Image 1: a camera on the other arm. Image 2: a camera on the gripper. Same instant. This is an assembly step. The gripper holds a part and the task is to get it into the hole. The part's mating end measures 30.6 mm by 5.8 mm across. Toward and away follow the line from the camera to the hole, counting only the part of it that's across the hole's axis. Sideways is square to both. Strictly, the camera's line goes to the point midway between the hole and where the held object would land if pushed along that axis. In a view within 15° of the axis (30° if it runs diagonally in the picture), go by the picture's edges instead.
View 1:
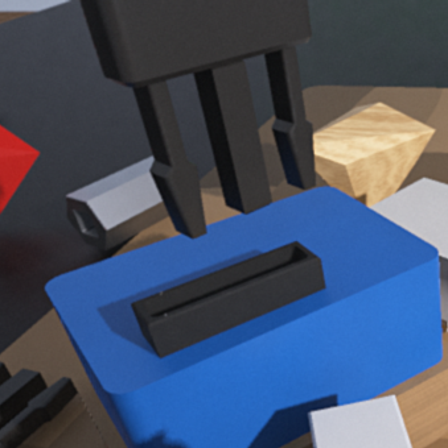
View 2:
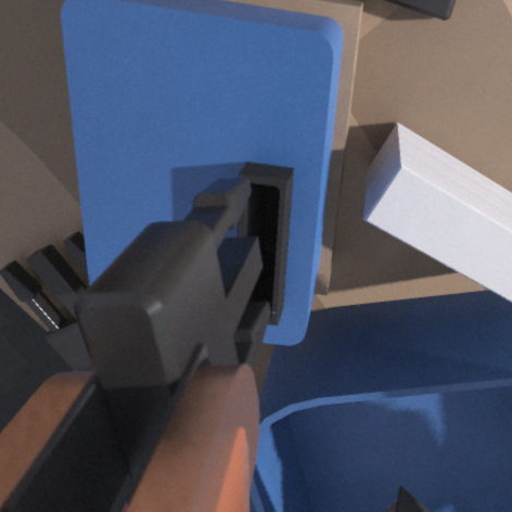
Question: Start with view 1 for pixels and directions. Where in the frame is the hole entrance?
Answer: [228, 278]
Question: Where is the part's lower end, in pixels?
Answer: [249, 206]
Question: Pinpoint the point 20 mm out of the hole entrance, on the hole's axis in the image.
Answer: [200, 177]
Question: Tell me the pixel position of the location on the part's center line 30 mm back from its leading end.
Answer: [209, 25]
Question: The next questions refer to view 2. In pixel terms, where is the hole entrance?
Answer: [259, 255]
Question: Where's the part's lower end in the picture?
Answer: [244, 251]
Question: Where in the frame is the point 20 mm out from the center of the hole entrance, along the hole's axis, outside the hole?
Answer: [236, 310]
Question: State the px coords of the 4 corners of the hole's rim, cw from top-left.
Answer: [245, 182], [280, 186], [271, 320], [240, 317]
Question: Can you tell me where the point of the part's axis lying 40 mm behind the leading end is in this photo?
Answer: [164, 407]
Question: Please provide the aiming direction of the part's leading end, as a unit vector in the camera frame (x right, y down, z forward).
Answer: [-0.01, -0.43, 0.90]
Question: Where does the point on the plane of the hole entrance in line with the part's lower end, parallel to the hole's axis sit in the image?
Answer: [258, 222]
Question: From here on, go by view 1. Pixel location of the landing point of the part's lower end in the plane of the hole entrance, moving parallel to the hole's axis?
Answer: [263, 263]
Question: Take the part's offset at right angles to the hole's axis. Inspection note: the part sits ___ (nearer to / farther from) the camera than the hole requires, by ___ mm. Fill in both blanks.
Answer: Farther from, 2.9 mm
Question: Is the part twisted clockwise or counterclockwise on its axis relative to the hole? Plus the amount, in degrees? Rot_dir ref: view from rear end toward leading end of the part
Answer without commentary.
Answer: Counterclockwise, 10.9 deg
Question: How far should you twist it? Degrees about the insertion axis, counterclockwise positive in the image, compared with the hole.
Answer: -10.9
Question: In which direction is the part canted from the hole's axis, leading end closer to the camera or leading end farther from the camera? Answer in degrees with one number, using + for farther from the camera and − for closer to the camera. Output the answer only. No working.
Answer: -0.8
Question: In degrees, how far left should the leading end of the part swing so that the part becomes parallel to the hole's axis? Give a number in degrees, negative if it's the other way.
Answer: -0.7
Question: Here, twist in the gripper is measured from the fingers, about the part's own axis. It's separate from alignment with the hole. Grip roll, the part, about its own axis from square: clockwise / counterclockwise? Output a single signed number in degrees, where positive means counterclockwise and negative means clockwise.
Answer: 0.0
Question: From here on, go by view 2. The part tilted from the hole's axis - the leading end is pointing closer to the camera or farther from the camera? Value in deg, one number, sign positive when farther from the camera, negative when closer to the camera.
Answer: +0.7
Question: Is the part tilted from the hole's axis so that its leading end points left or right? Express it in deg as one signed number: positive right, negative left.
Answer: +0.8
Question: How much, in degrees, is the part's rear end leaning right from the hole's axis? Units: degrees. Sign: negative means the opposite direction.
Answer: -0.8
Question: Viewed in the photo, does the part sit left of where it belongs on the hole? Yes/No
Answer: Yes
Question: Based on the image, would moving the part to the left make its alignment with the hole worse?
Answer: Yes
